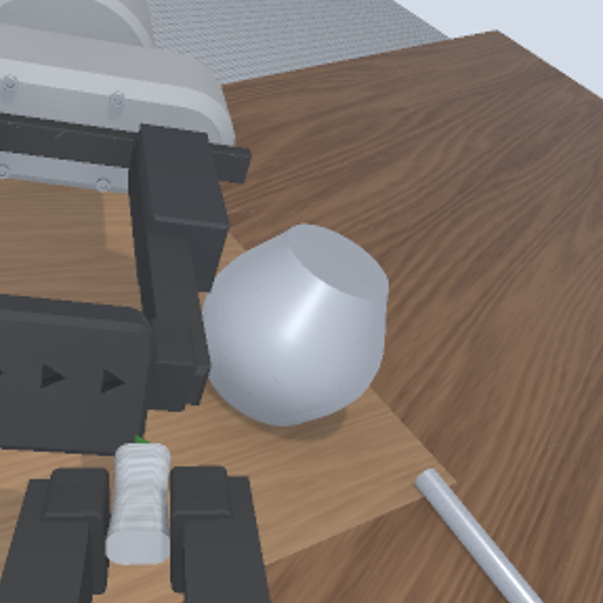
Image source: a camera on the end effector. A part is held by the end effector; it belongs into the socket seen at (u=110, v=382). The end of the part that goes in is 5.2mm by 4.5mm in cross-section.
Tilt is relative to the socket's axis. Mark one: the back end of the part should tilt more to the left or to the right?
right

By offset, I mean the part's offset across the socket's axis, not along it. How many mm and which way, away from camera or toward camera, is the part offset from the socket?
8 mm away from the camera.

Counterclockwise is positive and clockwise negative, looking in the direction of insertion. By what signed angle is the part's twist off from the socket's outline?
+9°

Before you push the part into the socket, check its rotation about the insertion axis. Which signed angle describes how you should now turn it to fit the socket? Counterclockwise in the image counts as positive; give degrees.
-9°

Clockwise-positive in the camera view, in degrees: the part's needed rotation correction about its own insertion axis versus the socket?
9°

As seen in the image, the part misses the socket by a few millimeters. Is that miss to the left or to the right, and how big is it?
To the right, 3 mm
